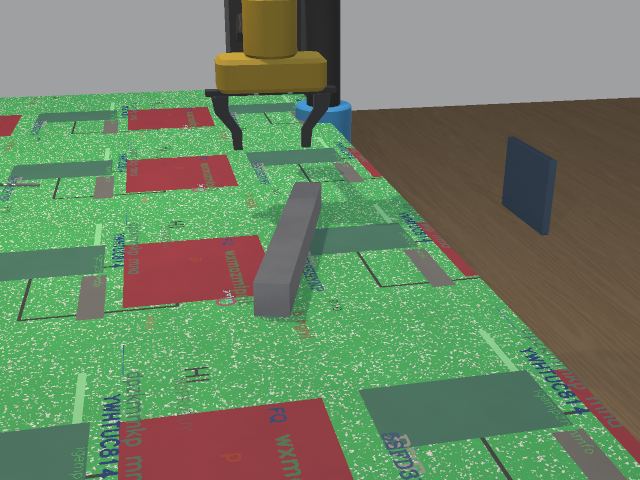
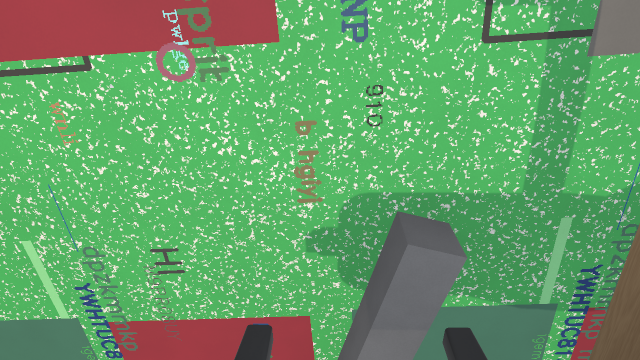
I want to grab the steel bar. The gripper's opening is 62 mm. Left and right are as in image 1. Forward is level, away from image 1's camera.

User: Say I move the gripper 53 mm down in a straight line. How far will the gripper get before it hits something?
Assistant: About 42 mm
